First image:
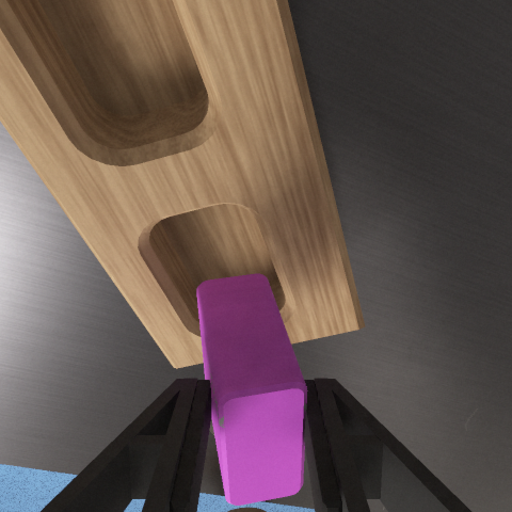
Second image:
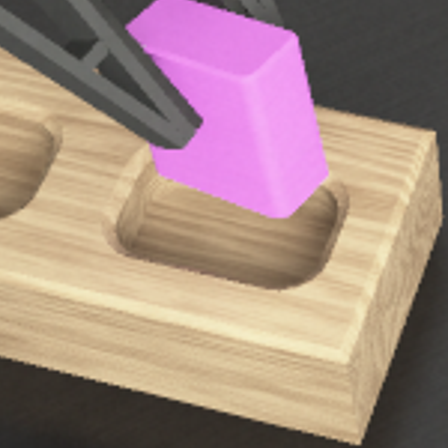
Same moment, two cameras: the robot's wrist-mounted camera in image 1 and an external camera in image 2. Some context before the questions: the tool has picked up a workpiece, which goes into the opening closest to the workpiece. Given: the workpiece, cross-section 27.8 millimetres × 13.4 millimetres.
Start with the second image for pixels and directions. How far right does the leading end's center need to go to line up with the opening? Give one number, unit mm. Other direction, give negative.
-4.0

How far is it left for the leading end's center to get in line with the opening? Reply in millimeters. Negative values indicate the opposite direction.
+4.0

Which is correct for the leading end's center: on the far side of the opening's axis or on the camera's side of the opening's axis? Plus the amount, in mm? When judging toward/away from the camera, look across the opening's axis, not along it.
1.2 mm to the camera's side

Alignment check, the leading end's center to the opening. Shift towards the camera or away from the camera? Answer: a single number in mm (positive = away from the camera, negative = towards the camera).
+1.2

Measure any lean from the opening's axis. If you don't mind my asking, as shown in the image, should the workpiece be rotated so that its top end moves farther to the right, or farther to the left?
Its top end should move 2.0° farther to the right.

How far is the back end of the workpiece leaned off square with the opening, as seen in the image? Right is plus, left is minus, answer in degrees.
-2.0°

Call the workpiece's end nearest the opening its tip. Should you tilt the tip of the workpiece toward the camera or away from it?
away

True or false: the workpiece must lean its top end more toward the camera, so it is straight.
True

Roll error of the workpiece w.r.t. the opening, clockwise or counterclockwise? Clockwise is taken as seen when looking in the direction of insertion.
clockwise

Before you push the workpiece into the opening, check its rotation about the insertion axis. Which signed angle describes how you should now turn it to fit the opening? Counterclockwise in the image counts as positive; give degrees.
+16.0°
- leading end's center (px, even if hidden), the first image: x=234, y=331
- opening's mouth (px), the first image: x=222, y=279
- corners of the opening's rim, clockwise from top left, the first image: x=137, y=231, x=247, y=203, x=292, y=319, x=201, y=339
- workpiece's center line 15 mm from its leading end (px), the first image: x=248, y=387
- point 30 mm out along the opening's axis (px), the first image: x=226, y=411
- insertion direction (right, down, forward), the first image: [-0.06, -0.72, 0.70]
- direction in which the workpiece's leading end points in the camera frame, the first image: [-0.20, -0.55, 0.81]
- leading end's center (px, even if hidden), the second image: x=242, y=173
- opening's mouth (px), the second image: x=225, y=211
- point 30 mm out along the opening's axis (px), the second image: x=199, y=99
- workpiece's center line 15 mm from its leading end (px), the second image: x=223, y=102
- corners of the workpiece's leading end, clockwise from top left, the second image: x=157, y=173, x=204, y=129, x=329, y=174, x=283, y=220
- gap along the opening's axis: 10.5 mm
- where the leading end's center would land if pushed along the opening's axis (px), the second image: x=250, y=211
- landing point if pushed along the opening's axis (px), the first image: x=232, y=290

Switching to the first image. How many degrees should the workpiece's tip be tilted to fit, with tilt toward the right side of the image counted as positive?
7.7°

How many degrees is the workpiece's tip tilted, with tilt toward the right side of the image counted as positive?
-7.7°

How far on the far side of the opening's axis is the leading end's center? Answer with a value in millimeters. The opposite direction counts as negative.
+3.6
